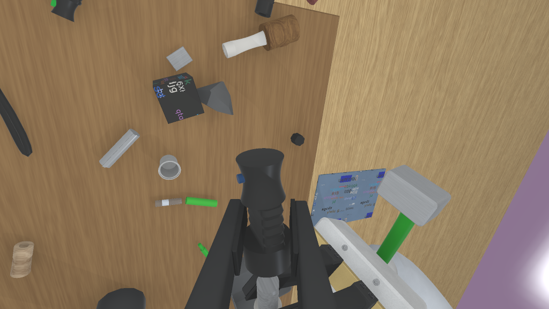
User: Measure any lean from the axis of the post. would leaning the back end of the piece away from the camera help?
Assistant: no
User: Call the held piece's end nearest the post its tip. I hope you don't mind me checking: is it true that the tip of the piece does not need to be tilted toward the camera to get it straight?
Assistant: Yes
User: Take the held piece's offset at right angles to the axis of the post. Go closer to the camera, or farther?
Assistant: Closer.
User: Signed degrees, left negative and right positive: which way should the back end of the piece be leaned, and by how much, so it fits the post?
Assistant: +3.4°
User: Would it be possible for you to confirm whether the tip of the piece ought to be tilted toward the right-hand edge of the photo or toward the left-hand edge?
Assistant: It ought to be tilted toward the left-hand edge.
